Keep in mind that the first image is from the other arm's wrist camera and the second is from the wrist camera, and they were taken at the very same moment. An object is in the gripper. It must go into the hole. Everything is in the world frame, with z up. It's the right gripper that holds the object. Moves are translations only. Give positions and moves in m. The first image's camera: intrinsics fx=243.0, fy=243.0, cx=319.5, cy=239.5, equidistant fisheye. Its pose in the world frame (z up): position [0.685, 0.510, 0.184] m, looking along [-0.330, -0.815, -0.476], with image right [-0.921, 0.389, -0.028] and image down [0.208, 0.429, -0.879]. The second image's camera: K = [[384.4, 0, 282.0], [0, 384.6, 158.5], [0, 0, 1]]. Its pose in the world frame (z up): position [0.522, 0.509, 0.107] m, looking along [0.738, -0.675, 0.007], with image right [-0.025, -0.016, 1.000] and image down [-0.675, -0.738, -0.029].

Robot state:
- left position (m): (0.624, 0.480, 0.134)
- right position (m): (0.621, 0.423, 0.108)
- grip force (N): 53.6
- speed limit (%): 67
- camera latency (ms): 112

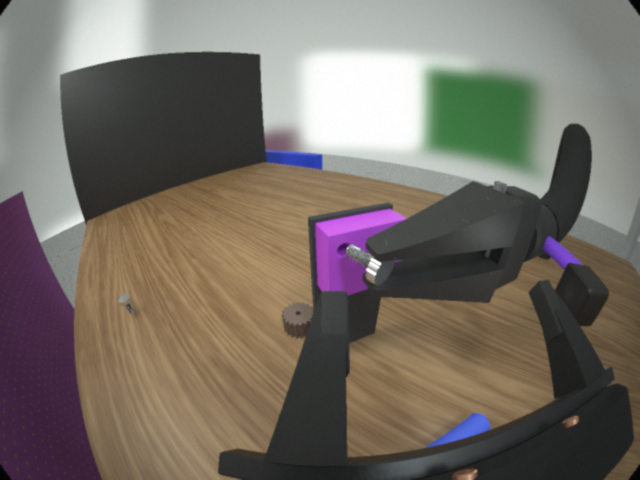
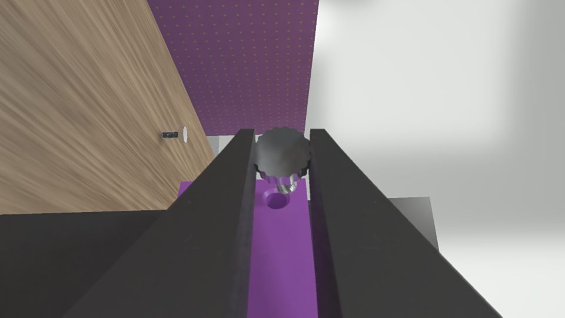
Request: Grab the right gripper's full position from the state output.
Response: (0.621, 0.423, 0.108)
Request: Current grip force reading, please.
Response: 53.6 N
